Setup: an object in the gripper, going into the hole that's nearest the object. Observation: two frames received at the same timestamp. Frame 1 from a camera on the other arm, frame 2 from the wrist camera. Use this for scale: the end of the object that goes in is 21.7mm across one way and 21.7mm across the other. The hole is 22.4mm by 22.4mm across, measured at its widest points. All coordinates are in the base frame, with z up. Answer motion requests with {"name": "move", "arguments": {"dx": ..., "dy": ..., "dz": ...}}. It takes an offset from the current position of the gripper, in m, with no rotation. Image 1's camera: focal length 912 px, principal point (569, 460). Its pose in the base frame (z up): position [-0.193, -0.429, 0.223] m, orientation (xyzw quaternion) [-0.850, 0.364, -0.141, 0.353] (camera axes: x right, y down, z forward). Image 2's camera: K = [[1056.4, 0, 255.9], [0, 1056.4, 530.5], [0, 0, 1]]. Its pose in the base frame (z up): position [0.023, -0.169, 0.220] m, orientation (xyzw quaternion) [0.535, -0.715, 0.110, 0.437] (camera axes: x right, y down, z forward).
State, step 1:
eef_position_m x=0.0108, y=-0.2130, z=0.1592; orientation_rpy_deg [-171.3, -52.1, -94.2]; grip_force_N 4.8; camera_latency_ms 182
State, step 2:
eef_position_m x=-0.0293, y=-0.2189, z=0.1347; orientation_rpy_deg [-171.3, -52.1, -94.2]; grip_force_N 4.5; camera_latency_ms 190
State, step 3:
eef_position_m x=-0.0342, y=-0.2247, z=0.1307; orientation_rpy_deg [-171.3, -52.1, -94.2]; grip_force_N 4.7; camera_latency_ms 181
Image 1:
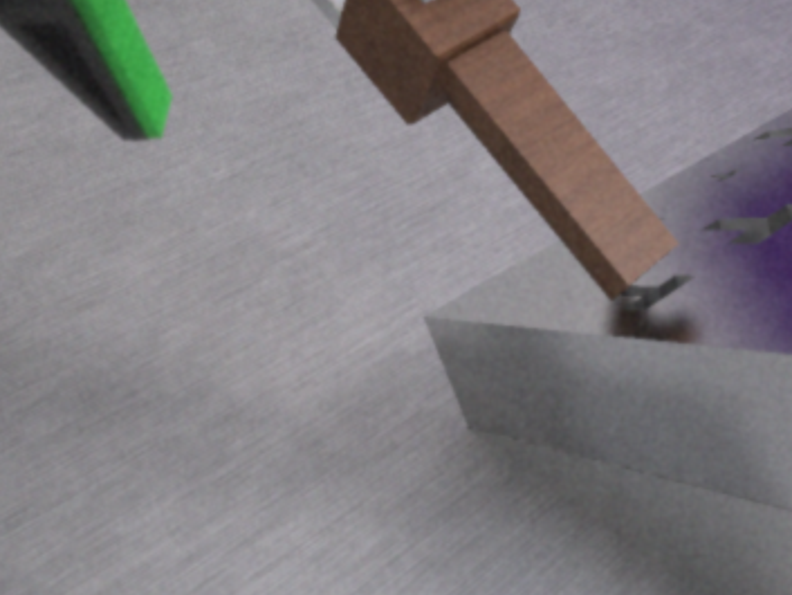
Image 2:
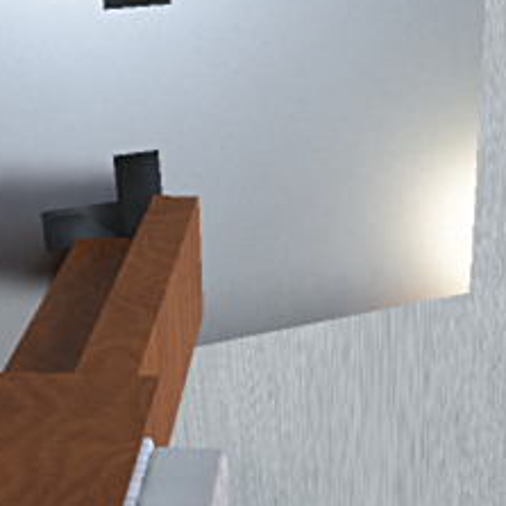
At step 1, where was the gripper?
x=0.0108, y=-0.2130, z=0.1592
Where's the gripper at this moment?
x=-0.0342, y=-0.2247, z=0.1307
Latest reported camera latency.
181 ms
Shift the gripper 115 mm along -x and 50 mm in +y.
{"name": "move", "arguments": {"dx": -0.1150, "dy": 0.0500, "dz": 0.0000}}
